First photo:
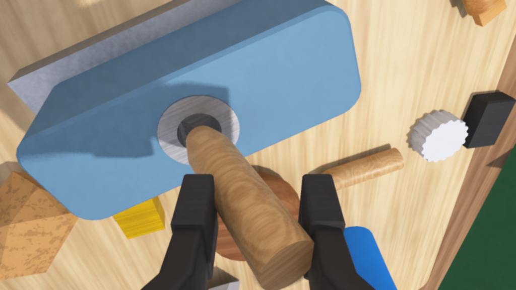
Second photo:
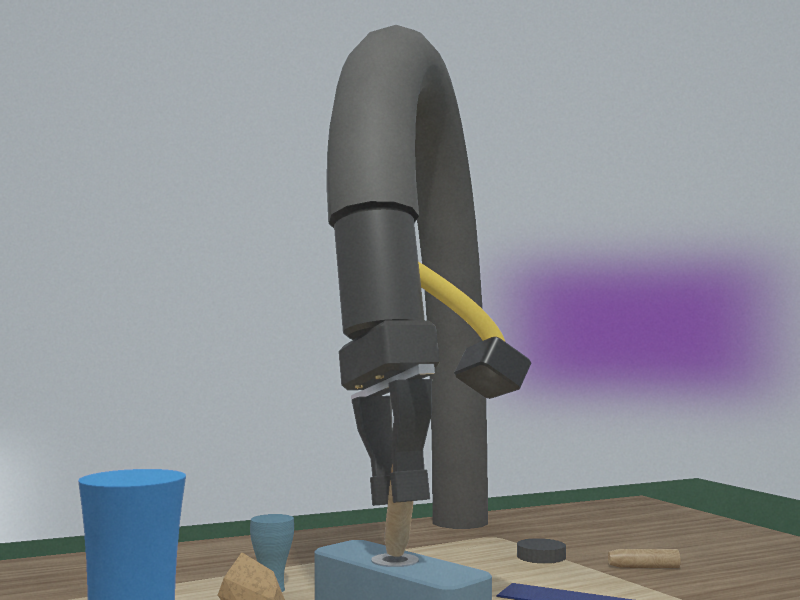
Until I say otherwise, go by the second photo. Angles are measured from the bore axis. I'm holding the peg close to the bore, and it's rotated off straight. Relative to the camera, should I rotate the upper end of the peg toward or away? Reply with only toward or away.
away
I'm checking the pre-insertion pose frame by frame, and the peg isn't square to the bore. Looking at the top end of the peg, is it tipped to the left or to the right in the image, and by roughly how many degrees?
To the right, about 6°
